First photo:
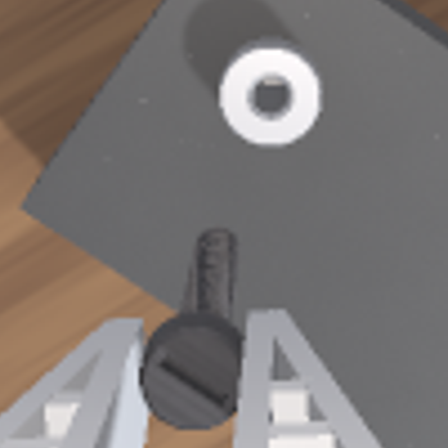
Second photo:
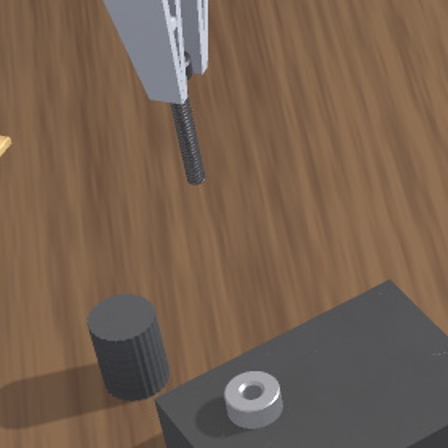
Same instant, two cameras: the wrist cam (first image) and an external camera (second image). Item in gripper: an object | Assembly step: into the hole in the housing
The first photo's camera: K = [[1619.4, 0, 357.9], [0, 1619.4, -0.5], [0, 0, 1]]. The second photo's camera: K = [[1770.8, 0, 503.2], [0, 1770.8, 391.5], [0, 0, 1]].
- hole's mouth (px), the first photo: (270, 96)
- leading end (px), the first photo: (217, 247)
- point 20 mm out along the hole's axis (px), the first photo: (268, 124)
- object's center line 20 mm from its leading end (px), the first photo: (206, 309)
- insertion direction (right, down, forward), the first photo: [-0.04, -0.15, 0.99]
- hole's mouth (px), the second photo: (251, 390)
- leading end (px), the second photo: (196, 179)
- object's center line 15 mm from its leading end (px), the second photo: (186, 133)
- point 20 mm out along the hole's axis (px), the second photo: (242, 342)
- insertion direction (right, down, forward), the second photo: [0.03, 0.68, 0.73]
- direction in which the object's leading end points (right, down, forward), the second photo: [0.04, 0.68, 0.73]
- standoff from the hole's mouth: 8.43 cm
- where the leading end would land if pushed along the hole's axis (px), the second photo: (242, 400)
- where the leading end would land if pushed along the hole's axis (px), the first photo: (241, 90)

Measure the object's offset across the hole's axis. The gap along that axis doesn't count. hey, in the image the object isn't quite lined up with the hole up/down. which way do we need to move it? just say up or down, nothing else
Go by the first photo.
down

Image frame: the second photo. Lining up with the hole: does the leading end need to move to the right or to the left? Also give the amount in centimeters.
0.33 cm right
